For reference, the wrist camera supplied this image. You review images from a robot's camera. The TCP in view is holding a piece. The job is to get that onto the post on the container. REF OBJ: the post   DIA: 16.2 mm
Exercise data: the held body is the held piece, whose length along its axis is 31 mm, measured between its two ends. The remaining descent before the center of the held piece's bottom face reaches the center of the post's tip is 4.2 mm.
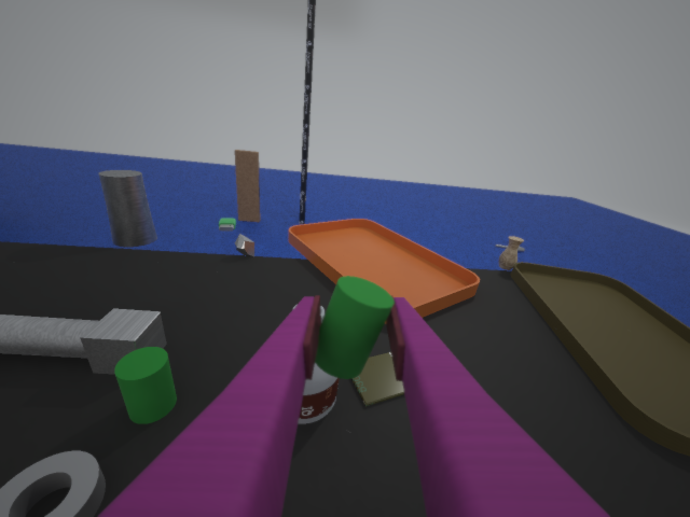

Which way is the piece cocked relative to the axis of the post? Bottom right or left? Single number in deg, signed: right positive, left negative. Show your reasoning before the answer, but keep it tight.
Bottom at (337, 358)
30 mm back along its center line: (365, 293)
If it were straight, that would be at (345, 293)
The difference has a component of 20.4 px right
At about 2.83 px/mm, that's 20.4 / 2.83 = 7.2 mm
Its back end leans asin(7.2 / 30) = 14° that way, so its bottom points left
=> -14

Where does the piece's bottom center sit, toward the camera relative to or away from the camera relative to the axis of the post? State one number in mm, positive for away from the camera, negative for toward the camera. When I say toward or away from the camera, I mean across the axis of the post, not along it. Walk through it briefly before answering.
Bottom at (337, 358), post at (308, 310)
Gap along the axis ≈ 4.2 mm
Pushed straight on, it lands at (336, 366)
Its miss has a component of 52.7 px toward the camera
Scale that way ≈ 1.51 px/mm
Offset = 52.7 / 1.51 = 34.9 mm
=> -34.9

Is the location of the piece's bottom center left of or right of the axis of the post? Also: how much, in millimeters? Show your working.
Bottom at (337, 358), post at (308, 310)
Gap along the axis ≈ 4.2 mm
Pushed straight on, it lands at (336, 366)
Its miss has a component of 32.0 px right
Scale that way ≈ 2.23 px/mm
Offset = 32.0 / 2.23 = 14.3 mm
=> right, 14.3 mm

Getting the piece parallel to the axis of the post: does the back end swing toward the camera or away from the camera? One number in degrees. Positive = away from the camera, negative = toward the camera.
-6
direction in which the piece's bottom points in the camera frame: [-0.34, 0.89, 0.31]
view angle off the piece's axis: 54 deg
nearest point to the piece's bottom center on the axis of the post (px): (309, 303)
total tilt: 15 deg
